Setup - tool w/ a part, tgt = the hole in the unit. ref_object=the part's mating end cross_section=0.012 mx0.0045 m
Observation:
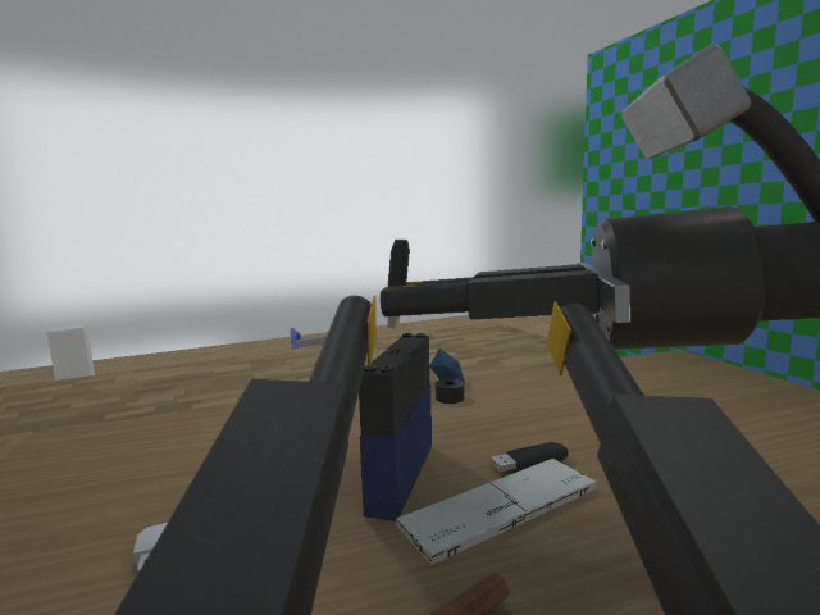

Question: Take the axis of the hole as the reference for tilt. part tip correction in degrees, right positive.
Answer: 7
